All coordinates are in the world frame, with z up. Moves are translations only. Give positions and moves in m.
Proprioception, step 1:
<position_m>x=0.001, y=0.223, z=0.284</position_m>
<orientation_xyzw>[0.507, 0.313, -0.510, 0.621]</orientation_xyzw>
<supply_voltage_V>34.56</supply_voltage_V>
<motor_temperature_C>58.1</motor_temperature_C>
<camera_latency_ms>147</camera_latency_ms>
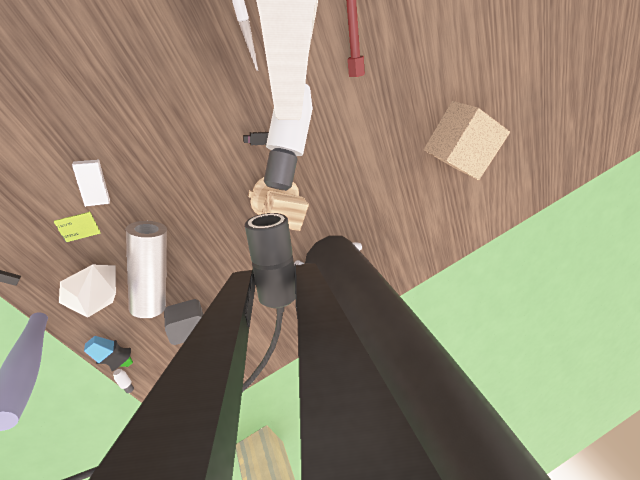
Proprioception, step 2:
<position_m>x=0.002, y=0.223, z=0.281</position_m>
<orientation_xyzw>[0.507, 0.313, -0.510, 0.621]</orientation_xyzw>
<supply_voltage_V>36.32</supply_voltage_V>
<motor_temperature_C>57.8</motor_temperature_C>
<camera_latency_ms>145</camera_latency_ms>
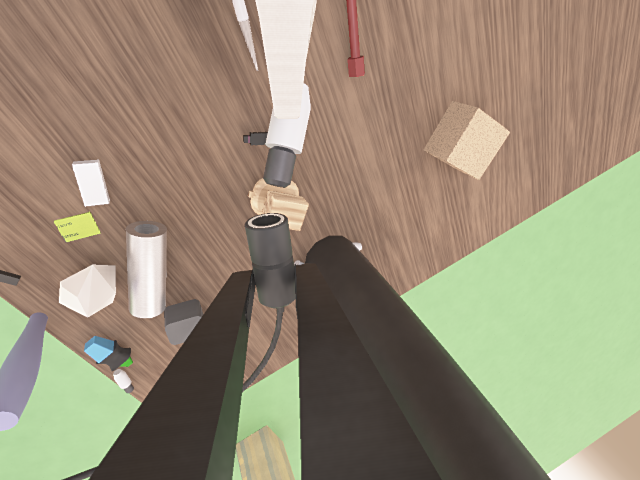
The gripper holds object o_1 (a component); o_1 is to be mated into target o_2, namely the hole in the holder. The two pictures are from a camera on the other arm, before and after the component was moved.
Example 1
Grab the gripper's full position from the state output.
x=0.002, y=0.223, z=0.281
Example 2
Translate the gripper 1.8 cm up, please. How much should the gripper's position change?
x=0.000, y=0.000, z=0.018
